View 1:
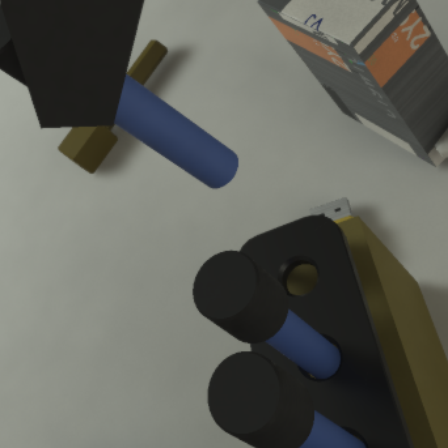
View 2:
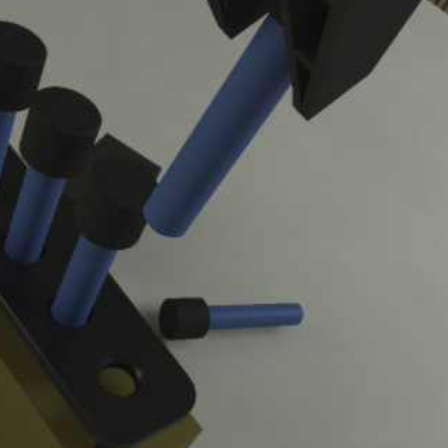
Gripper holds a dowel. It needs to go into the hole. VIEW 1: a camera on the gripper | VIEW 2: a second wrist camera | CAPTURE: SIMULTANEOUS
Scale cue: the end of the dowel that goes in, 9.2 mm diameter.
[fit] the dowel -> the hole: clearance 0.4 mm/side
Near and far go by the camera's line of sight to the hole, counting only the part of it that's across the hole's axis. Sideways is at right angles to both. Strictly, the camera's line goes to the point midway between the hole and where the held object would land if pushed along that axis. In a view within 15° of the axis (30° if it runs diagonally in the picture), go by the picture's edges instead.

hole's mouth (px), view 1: (298, 276)
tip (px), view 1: (224, 171)
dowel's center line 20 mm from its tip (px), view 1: (161, 127)
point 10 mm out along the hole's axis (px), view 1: (281, 260)
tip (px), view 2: (162, 223)
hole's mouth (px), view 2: (120, 376)
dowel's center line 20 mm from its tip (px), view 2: (215, 145)
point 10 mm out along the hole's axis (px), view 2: (132, 354)
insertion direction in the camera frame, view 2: [-0.42, 0.57, 0.71]
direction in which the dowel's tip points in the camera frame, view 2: [-0.53, 0.59, 0.61]
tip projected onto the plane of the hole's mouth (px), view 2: (82, 380)
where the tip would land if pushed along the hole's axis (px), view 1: (334, 276)
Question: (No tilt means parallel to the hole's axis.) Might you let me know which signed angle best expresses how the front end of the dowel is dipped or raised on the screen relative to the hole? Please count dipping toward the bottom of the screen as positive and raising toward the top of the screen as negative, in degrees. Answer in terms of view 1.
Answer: -6°
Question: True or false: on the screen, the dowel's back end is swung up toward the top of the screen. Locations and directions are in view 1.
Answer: False
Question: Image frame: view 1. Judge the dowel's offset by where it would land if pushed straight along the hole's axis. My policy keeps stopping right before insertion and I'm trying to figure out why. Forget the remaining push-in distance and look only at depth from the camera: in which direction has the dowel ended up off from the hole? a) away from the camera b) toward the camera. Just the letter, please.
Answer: b
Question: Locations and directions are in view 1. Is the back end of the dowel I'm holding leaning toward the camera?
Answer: No.
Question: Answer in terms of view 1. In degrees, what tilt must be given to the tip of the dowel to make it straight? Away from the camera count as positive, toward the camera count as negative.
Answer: +6°
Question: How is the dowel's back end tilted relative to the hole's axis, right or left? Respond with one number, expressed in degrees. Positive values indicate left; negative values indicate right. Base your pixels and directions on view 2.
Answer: -6
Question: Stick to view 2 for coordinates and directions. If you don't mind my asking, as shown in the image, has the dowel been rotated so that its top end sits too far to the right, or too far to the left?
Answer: Its top end sits 6° too far to the right.
